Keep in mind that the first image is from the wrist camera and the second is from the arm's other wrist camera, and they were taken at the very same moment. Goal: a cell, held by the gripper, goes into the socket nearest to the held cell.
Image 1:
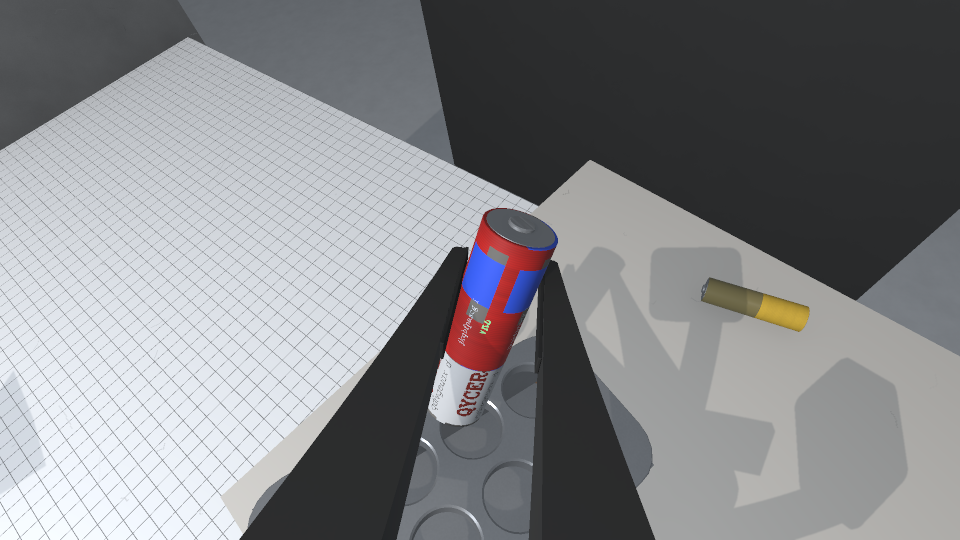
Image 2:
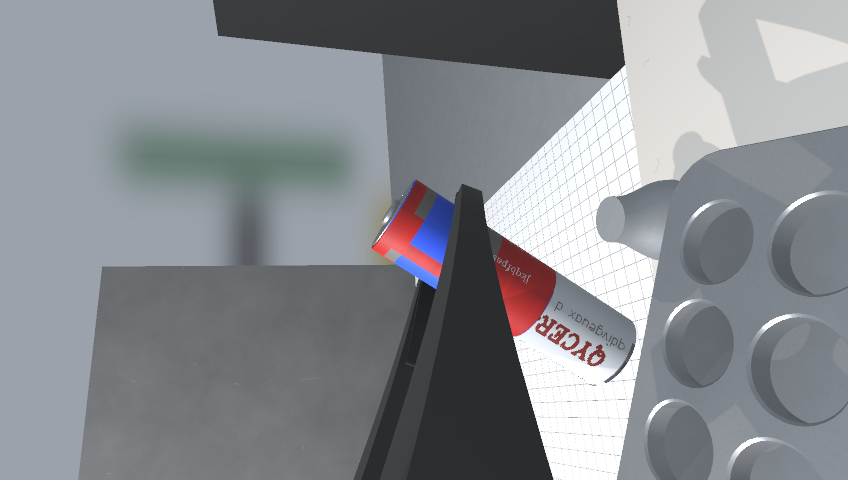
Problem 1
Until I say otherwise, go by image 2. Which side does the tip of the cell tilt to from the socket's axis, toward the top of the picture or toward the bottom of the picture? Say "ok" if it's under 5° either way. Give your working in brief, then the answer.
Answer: Tip at (608, 351)
50 mm back along its center line: (457, 254)
If it were straight, that would be at (438, 319)
The difference has a component of 67.9 px toward the top of the picture
At about 3.96 px/mm, that's 67.9 / 3.96 = 17.1 mm
Its tail end leans asin(17.1 / 50) = 20° that way, so its tip points toward the bottom of the picture
Answer: down
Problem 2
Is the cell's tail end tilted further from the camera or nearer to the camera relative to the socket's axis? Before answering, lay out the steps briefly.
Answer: If it were straight, the cell would be seen about 53° from end-on
It's seen about 59° from end-on
Its tail end leans 59 - 53 = 6° further from the camera, so its tip points nearer to the camera
Answer: further
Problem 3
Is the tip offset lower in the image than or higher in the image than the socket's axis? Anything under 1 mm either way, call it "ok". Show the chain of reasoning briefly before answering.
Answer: Tip at (608, 351), socket at (694, 342)
Gap along the axis ≈ 25.2 mm
Pushed straight in, it lands at (682, 365)
Its miss has a component of 25.1 px toward the bottom of the picture
Scale that way ≈ 3.55 px/mm
Offset = 25.1 / 3.55 = 7.1 mm
Answer: lower
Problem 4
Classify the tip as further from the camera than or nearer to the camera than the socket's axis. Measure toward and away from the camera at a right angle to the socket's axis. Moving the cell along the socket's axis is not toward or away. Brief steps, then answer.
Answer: Image 2: tip at (608, 351), socket at (694, 342)
Image 1: tip at (453, 401), socket at (472, 426)
Let g be the gap along the axis, d the offset away from image 2's camera, and s the offset downward in image 2
s ≈ 7.1 mm
In image 2 it looks 20.0 mm out along the axis: 0.71 g + 0.71 d - 0.02 s = 20.0
In image 1 it looks -7.3 mm across the axis (right is positive): -0.71 d - 0.71 s = -7.3
Solving: g = 25.2 mm, d = 3.2 mm
Answer: further
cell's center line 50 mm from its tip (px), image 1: (498, 286)
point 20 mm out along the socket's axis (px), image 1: (475, 404)
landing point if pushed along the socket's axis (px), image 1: (452, 430)
